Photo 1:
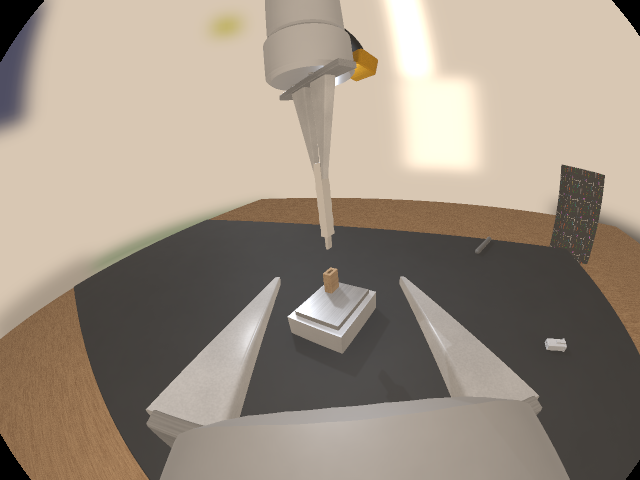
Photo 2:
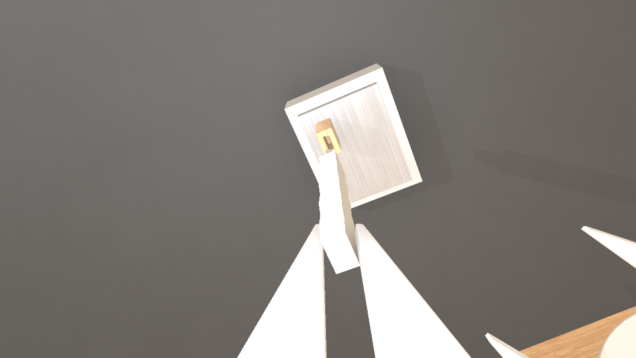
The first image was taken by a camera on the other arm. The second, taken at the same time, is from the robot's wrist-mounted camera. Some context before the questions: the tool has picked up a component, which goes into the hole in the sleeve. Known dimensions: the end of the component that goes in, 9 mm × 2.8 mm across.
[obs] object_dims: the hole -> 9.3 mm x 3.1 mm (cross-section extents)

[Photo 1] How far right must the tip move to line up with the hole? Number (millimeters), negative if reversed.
-1.8
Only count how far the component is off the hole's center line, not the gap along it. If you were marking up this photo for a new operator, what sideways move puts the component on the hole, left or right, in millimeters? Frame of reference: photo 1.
Left, 1.8 mm
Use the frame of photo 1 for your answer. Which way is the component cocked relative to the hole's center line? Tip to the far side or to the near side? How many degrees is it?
Near side, 0.5°
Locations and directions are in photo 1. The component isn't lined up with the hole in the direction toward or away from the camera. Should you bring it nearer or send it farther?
Nearer
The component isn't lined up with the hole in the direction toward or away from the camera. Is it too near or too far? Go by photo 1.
Too far
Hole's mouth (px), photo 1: [330, 271]
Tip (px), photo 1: [329, 248]
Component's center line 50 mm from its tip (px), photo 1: [324, 200]
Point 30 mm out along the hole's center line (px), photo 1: [327, 245]
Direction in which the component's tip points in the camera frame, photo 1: [0.10, 0.92, 0.39]
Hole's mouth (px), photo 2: [329, 143]
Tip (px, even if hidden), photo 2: [331, 155]
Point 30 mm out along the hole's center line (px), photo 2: [331, 162]
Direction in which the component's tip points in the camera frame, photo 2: [0.00, -0.37, 0.93]
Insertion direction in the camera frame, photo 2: [-0.01, -0.37, 0.93]
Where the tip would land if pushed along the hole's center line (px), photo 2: [329, 140]
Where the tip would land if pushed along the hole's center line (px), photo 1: [331, 270]
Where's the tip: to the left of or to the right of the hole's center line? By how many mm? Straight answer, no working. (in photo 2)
Right, 0.3 mm
